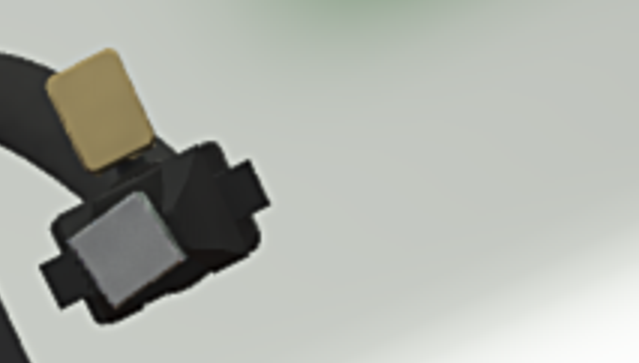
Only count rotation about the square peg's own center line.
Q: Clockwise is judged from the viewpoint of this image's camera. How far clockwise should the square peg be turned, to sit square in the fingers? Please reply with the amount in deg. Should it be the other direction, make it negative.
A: 9
